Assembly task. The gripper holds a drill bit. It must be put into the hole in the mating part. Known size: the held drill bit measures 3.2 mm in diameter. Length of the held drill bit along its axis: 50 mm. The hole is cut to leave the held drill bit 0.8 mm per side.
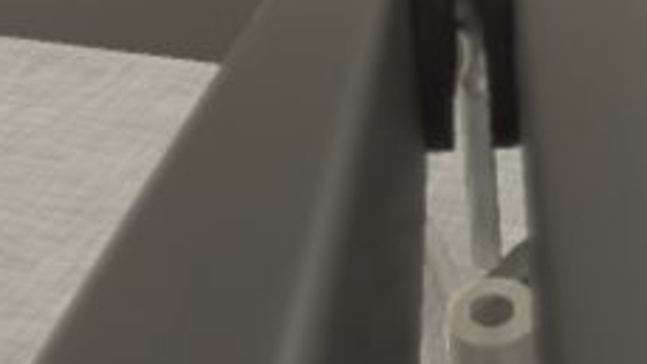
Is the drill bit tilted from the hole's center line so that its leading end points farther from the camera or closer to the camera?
farther
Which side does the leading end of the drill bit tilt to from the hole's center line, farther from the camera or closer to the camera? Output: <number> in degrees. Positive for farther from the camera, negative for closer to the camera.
+4
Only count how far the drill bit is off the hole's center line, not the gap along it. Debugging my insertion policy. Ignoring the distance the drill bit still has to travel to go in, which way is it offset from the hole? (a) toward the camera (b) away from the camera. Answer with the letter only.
b
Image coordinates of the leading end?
(487, 261)
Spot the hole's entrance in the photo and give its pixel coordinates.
(491, 310)
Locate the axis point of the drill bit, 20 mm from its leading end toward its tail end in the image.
(476, 107)
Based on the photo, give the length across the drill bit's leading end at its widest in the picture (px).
31
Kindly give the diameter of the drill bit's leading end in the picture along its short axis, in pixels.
22
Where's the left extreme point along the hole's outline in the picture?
(468, 312)
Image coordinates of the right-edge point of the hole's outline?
(514, 308)
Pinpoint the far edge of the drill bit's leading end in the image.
(486, 250)
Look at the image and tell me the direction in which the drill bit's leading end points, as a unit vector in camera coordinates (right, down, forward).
[0.03, 0.84, 0.54]
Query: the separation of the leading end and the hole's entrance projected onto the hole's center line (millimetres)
2.6
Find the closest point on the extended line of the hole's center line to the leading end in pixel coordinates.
(490, 290)
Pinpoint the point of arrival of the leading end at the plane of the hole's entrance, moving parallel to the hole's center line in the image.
(488, 280)
